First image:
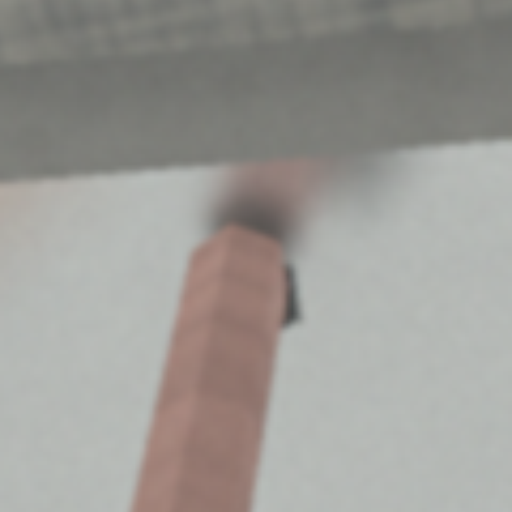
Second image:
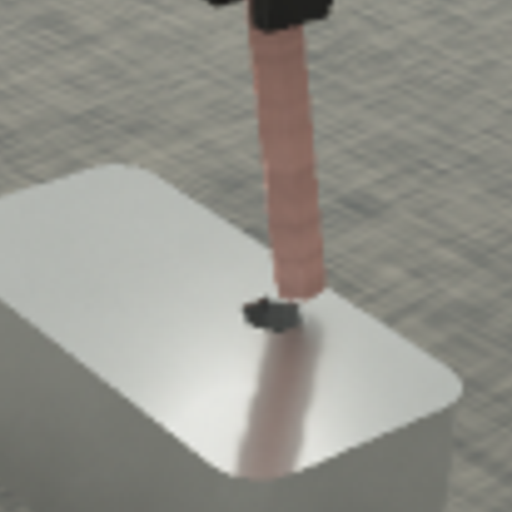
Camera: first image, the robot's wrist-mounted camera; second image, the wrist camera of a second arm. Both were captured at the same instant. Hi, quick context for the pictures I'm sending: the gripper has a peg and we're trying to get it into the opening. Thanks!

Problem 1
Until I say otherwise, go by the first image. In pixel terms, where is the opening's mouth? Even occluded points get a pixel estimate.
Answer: [244, 300]
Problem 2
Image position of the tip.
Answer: [240, 266]
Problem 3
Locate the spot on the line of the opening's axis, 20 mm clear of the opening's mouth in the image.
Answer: [213, 414]
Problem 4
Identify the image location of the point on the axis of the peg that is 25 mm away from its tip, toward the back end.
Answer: [200, 469]
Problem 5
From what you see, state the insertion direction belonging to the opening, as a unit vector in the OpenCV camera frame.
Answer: [0.01, -0.47, 0.88]
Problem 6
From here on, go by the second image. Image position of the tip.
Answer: [300, 287]
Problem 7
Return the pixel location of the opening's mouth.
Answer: [273, 314]
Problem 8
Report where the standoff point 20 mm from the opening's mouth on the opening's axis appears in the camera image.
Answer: [282, 187]
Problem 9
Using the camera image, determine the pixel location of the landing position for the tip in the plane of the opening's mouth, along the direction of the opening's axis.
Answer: [298, 307]
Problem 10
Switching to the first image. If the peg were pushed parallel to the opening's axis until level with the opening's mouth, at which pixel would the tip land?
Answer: [244, 250]
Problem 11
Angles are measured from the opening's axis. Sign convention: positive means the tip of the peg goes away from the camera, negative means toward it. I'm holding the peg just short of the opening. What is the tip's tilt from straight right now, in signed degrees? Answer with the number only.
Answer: -10
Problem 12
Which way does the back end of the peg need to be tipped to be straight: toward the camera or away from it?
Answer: The back end needs to be tipped toward the camera.
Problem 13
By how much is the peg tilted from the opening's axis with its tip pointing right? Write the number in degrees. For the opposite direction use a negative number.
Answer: -2
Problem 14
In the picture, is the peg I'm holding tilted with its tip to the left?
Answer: Yes
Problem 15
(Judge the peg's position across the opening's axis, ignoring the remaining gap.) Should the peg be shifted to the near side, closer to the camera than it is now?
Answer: No
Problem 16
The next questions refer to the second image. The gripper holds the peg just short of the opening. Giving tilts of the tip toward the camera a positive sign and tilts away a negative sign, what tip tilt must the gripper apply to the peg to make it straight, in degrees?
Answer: +6°
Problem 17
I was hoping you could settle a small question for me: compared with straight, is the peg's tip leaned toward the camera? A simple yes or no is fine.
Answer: No
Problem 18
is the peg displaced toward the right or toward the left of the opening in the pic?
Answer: toward the right
